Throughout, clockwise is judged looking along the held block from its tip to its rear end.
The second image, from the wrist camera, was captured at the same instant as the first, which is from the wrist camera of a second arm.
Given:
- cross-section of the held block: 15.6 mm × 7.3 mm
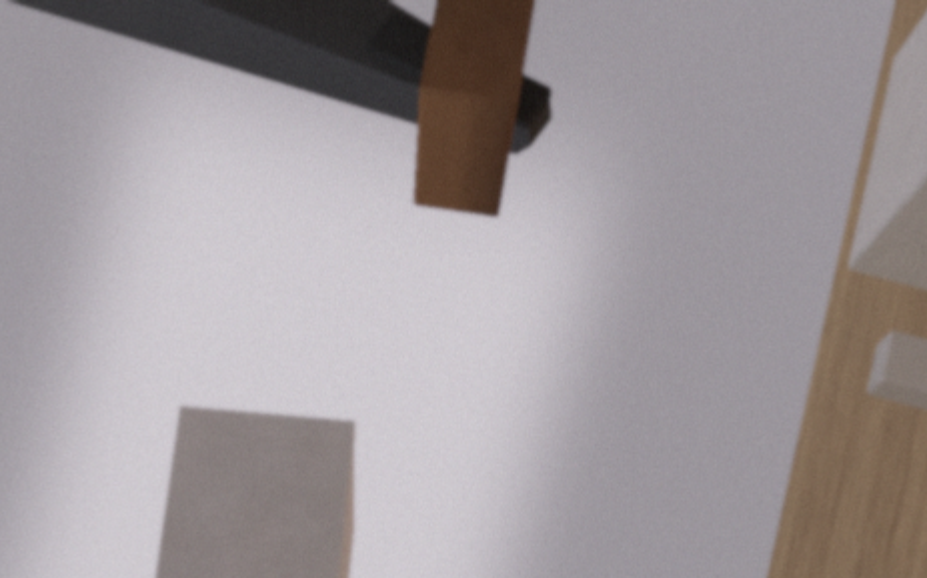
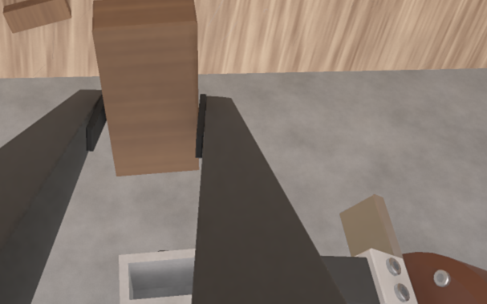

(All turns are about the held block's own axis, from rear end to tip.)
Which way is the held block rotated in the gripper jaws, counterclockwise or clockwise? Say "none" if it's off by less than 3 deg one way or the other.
clockwise
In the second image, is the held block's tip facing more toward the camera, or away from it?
away
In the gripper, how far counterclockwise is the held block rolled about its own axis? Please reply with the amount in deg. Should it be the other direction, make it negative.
-9
